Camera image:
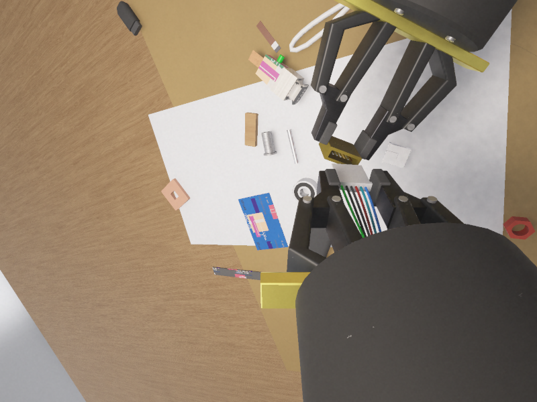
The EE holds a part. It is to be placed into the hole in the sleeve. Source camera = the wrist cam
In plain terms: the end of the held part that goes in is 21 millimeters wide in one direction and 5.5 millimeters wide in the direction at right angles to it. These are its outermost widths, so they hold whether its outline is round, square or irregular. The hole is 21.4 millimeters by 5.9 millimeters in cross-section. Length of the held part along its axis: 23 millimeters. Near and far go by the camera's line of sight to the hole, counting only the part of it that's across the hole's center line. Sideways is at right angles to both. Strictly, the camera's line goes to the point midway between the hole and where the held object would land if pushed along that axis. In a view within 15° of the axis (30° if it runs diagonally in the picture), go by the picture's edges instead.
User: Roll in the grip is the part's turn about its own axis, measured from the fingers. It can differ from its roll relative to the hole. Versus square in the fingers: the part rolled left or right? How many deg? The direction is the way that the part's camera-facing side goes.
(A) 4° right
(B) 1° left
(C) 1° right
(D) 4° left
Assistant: A

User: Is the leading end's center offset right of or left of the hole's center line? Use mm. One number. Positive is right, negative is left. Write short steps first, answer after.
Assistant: Leading end at (345, 167), hole at (343, 158)
Gap along the axis ≈ 9.9 mm
Pushed straight in, it lands at (342, 160)
Its miss has a component of 1.8 px left
Scale that way ≈ 1.48 px/mm
Offset = 1.8 / 1.48 = 1.2 mm
Answer: -1.2

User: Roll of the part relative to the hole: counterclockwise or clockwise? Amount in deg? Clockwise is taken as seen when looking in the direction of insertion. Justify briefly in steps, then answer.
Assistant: Across its leading end, its midline runs from (330, 166) to (360, 168)
Matched to the hole, that would run from (331, 162) to (358, 172)
So it's rolled about 18° counterclockwise
Answer: Counterclockwise, 18°

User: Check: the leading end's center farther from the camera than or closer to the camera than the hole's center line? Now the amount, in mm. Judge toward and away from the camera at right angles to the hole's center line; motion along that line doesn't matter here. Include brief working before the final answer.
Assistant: Leading end at (345, 167), hole at (343, 158)
Gap along the axis ≈ 9.9 mm
Pushed straight in, it lands at (342, 160)
Its miss has a component of 1.6 px farther from the camera
Scale that way ≈ 1.2 px/mm
Offset = 1.6 / 1.2 = 1.3 mm
Answer: Farther, 1.3 mm
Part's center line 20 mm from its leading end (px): (352, 184)
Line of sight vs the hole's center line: 31°
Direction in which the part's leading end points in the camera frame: [0.00, -0.62, 0.79]
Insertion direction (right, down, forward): [-0.01, -0.59, 0.81]
